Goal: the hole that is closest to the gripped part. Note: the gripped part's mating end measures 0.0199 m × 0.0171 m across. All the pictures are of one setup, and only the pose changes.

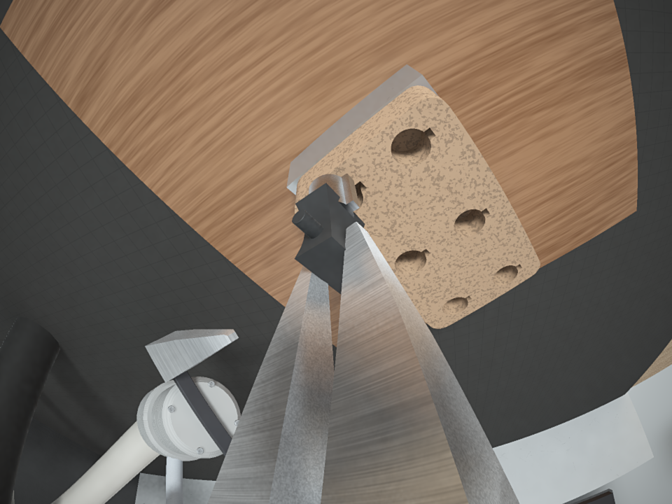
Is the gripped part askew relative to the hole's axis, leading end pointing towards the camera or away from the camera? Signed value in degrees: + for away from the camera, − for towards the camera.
-5
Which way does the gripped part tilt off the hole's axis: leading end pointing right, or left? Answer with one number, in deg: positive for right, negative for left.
-2

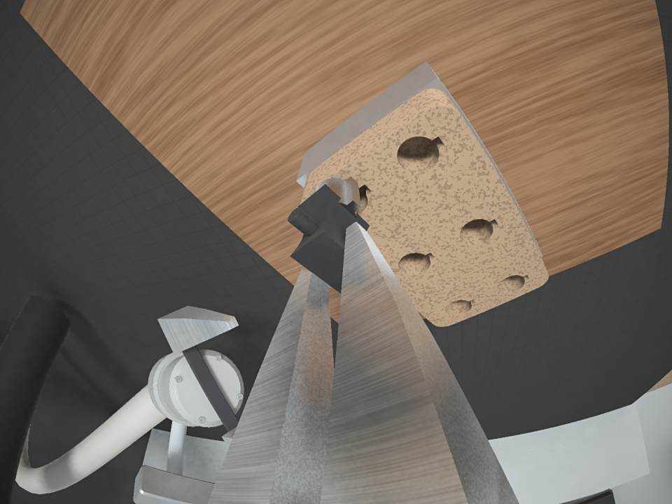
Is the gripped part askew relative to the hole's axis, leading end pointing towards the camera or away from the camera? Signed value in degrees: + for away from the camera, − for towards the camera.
5
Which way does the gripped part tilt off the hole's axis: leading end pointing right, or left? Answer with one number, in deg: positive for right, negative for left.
-4

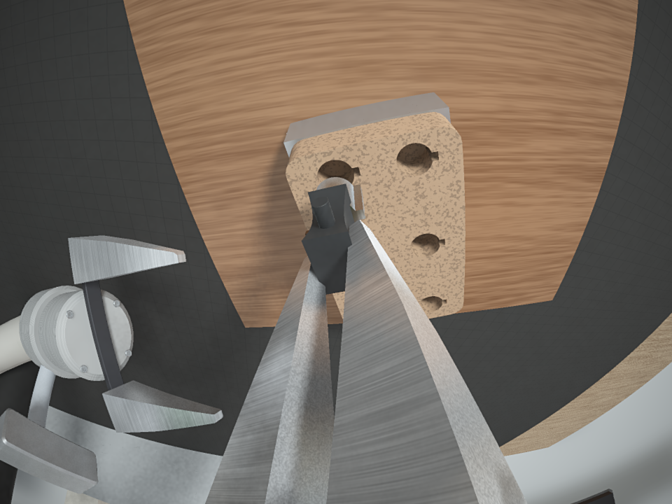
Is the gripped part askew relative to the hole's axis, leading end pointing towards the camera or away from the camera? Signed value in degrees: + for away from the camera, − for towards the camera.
0
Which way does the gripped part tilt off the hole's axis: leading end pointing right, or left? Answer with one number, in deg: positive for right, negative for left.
0
